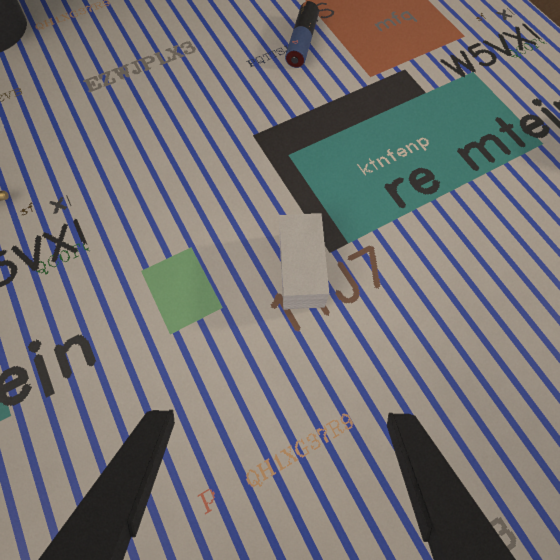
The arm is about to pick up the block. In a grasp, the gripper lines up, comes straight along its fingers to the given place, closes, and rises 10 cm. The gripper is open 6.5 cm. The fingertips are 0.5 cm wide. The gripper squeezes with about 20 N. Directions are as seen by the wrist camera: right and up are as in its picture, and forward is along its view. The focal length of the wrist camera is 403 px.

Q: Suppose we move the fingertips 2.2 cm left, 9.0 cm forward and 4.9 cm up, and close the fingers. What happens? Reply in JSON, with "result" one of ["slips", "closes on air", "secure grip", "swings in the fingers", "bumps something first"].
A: {"result": "bumps something first"}

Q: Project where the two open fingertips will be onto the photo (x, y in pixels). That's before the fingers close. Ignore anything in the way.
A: (177, 265) and (300, 266)

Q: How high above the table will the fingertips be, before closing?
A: 1.4 cm

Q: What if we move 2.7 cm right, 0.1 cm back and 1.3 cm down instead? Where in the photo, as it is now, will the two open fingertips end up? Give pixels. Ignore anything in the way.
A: (263, 459) and (478, 462)

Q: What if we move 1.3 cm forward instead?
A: (184, 403) and (377, 405)

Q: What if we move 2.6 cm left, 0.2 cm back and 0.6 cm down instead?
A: (86, 436) and (303, 440)

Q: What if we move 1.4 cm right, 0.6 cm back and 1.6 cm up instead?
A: (218, 367) and (442, 370)

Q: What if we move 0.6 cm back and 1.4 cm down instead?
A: (169, 471) and (392, 474)

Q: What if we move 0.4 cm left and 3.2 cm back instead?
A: (117, 463) and (404, 467)

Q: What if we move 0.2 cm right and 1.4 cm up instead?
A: (182, 370) and (395, 373)

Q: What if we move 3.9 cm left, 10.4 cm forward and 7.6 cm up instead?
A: (152, 218) and (268, 219)
